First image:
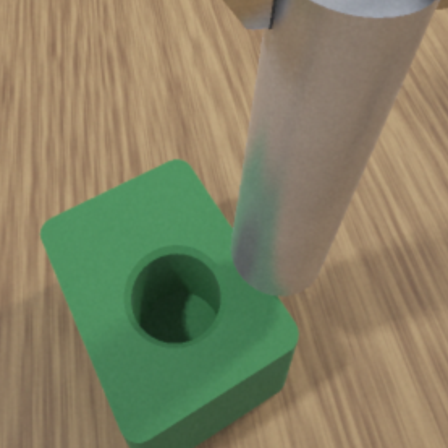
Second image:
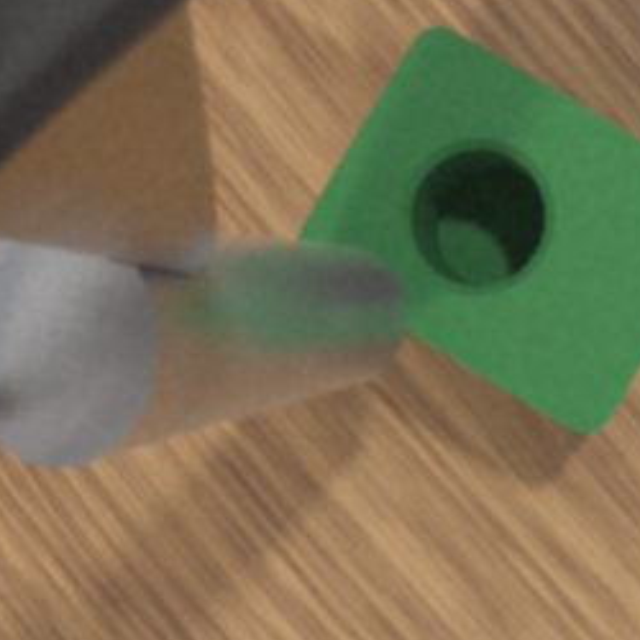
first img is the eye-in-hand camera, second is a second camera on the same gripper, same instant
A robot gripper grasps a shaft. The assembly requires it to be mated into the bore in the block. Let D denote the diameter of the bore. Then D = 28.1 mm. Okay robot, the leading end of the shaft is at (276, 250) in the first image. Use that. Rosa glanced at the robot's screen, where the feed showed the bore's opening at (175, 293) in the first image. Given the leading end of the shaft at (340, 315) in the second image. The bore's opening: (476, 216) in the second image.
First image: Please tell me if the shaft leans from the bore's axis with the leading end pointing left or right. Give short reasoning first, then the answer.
Leading end at (276, 250)
50 mm back along its center line: (304, 153)
If it were straight, that would be at (293, 150)
The difference has a component of 11.2 px right
At about 4.46 px/mm, that's 11.2 / 4.46 = 2.5 mm
Its tail end leans asin(2.5 / 50) = 3° that way, so its leading end points left
Answer: left

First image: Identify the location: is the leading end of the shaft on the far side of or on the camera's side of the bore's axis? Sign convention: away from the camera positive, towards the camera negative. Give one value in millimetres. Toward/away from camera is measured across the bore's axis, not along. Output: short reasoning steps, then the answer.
Leading end at (276, 250), bore at (175, 293)
Gap along the axis ≈ 17.8 mm
Pushed straight in, it lands at (272, 276)
Its miss has a component of 22.5 px away from the camera
Scale that way ≈ 3.16 px/mm
Offset = 22.5 / 3.16 = 7.1 mm
Answer: 7.1

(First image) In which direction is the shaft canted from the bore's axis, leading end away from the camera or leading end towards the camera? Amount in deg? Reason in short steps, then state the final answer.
If it were straight, the shaft would be seen about 26° from end-on
It's seen about 26° from end-on
Its tail end leans 26 - 26 = 0°
Answer: 0°
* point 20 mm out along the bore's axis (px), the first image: (171, 265)
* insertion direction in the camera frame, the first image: [0.04, 0.67, 0.74]
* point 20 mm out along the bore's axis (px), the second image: (460, 208)
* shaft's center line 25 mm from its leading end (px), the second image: (295, 319)
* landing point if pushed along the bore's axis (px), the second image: (362, 314)
